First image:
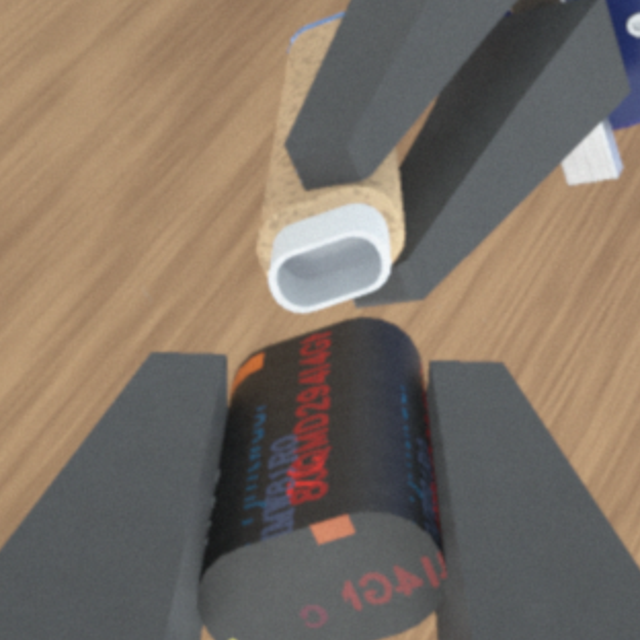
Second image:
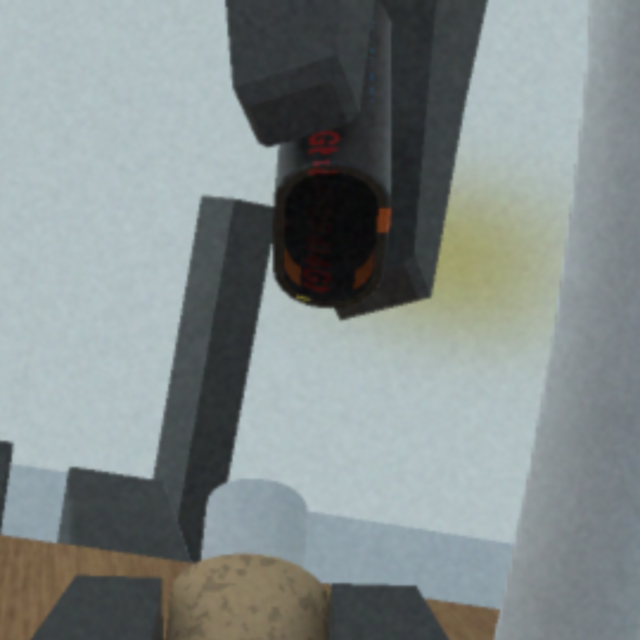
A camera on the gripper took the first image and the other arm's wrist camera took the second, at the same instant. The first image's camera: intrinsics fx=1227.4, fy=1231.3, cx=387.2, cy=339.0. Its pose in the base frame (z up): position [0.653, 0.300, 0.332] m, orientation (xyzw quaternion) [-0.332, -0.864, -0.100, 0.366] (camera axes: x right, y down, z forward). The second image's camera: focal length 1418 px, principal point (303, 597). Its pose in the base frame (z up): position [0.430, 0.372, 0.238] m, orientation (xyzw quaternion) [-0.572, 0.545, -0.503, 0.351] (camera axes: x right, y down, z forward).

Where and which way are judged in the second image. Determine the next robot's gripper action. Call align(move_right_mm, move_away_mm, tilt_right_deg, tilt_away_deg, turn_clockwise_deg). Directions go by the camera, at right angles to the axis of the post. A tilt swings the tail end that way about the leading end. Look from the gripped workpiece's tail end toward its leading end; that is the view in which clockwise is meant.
align(-5.5, 2.6, 0, 0, 0)
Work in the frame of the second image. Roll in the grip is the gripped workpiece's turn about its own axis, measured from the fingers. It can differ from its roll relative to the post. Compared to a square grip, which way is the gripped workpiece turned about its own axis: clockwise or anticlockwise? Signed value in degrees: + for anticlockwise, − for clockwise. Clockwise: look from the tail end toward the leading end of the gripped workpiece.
22
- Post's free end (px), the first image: (329, 272)
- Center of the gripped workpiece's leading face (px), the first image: (327, 382)
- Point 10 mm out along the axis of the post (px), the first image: (328, 305)
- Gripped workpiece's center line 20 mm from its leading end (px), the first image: (324, 494)
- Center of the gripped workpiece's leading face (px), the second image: (330, 240)
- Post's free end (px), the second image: (256, 538)
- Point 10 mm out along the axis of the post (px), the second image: (263, 459)
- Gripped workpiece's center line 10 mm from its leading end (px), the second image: (332, 182)
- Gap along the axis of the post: 40.3 mm
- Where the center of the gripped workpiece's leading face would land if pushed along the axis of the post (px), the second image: (317, 524)
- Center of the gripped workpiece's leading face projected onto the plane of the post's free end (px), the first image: (332, 230)
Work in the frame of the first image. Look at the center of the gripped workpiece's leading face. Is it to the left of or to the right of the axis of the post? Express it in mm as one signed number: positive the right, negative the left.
0.2
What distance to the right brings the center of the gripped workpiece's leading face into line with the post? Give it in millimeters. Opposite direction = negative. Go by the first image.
-0.2
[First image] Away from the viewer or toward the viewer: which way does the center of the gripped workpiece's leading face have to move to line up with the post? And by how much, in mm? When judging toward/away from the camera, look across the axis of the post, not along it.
Away, 6.1 mm
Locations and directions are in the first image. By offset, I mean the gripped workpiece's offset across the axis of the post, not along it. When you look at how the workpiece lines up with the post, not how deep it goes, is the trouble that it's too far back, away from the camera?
No
